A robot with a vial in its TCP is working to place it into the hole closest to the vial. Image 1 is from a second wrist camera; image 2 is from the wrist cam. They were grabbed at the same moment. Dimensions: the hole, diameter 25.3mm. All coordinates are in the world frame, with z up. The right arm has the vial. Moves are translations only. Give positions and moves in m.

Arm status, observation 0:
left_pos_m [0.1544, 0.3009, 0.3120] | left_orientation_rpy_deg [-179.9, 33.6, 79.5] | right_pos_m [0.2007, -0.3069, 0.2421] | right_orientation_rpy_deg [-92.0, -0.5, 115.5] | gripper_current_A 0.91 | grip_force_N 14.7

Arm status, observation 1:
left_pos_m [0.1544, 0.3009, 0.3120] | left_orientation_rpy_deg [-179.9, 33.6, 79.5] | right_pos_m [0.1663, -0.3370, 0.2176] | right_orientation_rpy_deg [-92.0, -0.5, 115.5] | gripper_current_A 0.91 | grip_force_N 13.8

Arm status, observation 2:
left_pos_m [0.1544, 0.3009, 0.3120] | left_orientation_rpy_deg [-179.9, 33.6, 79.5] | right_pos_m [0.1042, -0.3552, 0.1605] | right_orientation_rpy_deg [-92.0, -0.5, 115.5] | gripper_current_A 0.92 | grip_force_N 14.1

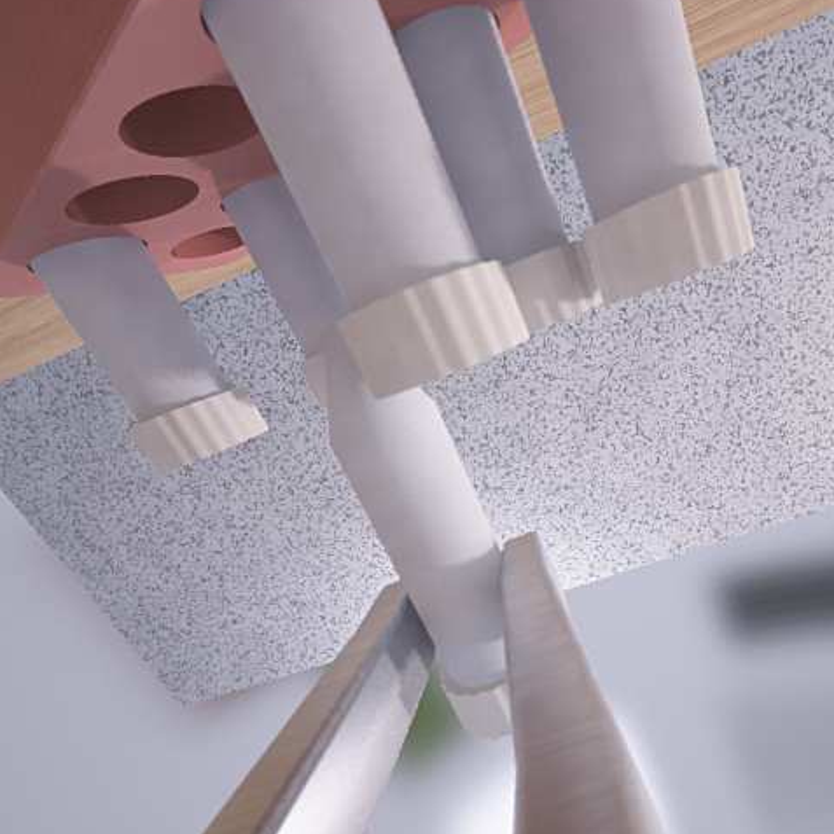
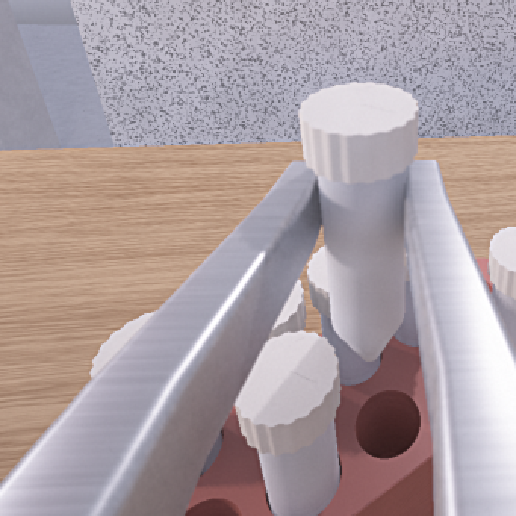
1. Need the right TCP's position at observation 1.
[0.1663, -0.3370, 0.2176]
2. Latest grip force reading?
14.1 N
